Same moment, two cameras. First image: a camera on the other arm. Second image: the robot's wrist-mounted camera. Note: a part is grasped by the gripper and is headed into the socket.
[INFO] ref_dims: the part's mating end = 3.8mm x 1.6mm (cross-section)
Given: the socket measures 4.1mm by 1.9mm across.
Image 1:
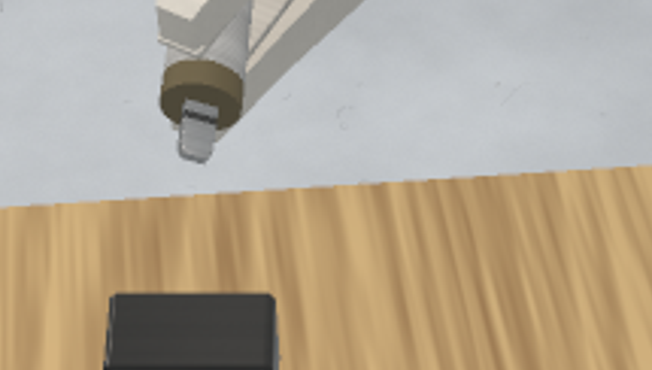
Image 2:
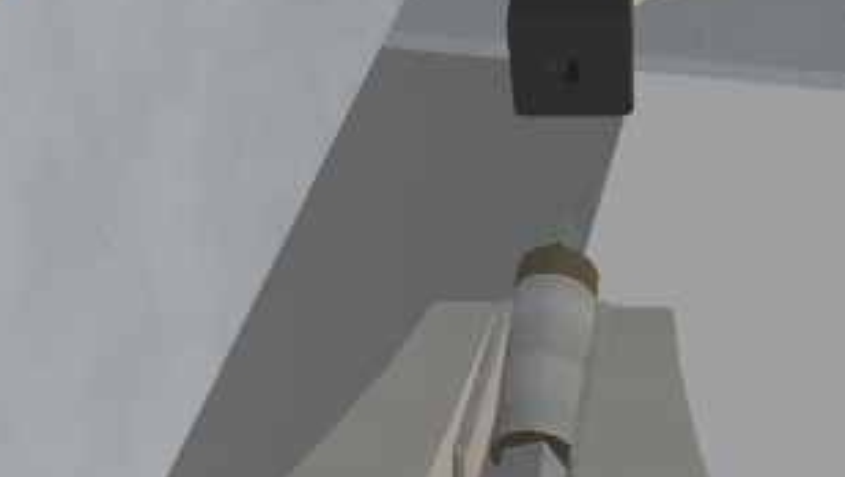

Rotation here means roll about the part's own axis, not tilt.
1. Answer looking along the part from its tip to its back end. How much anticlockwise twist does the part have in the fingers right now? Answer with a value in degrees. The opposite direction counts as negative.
-22
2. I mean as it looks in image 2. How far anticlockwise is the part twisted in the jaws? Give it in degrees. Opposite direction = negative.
22
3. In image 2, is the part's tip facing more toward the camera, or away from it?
away
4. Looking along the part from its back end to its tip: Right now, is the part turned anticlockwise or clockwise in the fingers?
anticlockwise
